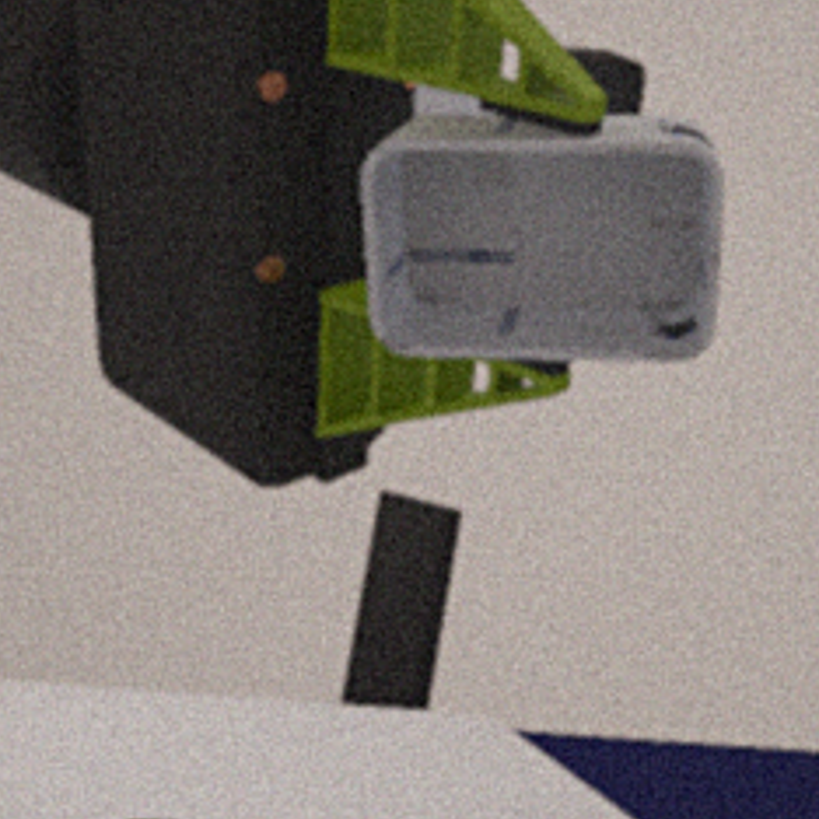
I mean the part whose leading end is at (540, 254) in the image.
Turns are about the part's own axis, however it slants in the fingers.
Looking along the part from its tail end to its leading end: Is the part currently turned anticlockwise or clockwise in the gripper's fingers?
clockwise
